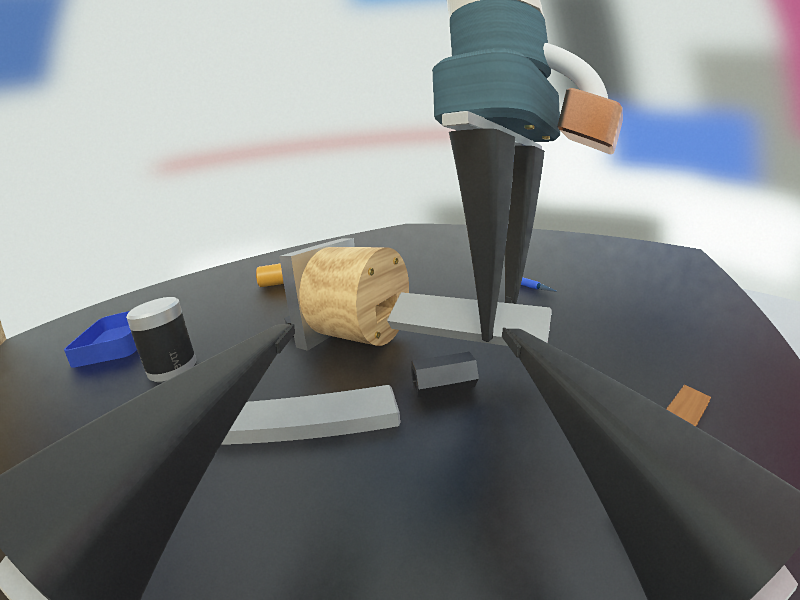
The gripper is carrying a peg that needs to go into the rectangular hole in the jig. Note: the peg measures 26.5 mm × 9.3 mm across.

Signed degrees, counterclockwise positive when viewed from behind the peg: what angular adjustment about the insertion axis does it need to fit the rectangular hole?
-31
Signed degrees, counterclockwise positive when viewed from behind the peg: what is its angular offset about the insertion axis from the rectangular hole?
+31
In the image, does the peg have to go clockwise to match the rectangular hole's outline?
Yes.
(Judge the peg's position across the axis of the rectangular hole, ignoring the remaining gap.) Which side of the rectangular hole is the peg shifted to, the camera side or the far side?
The camera side, 5.2 mm.
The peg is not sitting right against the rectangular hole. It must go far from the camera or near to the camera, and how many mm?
Far from the camera, by 5.2 mm.
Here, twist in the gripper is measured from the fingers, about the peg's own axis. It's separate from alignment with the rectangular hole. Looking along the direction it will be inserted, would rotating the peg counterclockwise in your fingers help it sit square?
No
